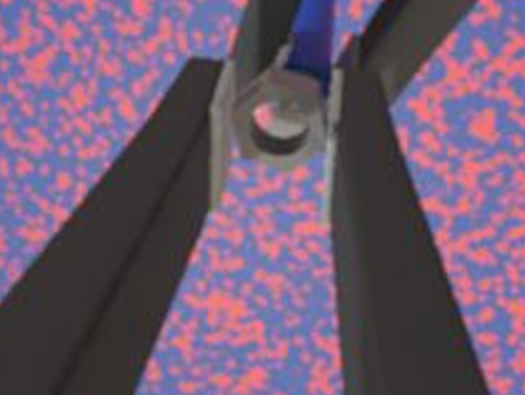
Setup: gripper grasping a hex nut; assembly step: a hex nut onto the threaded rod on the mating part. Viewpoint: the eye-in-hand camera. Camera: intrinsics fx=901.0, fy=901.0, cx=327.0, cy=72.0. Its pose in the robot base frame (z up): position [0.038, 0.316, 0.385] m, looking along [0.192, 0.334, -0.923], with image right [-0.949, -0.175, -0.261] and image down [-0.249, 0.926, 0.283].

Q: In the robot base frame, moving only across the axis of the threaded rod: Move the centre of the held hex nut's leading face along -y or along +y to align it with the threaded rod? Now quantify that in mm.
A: +y, 5.1 mm
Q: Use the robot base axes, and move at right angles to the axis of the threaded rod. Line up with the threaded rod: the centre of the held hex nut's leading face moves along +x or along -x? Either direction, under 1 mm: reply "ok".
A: -x
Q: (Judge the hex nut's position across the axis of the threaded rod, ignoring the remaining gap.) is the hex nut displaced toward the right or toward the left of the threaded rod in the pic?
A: toward the left
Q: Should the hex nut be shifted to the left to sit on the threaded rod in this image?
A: No
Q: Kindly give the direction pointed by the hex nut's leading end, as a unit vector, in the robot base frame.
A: [0.24, -0.02, -0.97]
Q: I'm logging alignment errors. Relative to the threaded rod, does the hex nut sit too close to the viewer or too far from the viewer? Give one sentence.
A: It sits too close to the viewer.
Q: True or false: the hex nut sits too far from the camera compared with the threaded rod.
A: False
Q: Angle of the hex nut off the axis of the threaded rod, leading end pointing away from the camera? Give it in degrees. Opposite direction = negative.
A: 8.5
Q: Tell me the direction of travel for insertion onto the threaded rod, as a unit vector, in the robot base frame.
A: [0.25, -0.17, -0.95]
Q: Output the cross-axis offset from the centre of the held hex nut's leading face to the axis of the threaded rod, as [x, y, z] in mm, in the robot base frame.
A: [-1.8, 5.1, -1.4]
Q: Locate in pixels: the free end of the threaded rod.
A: (292, 130)
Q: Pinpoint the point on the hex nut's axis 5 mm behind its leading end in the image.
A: (280, 123)
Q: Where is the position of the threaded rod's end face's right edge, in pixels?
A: (316, 134)
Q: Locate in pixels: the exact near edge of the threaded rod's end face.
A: (295, 110)
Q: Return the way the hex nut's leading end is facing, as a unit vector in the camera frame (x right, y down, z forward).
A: [0.03, -0.35, 0.94]
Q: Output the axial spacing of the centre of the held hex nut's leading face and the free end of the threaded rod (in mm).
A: 2.9 mm
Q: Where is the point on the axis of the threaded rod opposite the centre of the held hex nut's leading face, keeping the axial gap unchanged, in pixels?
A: (291, 141)
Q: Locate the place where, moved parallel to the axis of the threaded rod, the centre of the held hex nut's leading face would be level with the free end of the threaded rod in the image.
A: (284, 100)
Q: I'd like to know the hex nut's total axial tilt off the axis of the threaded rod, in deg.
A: 8.6°
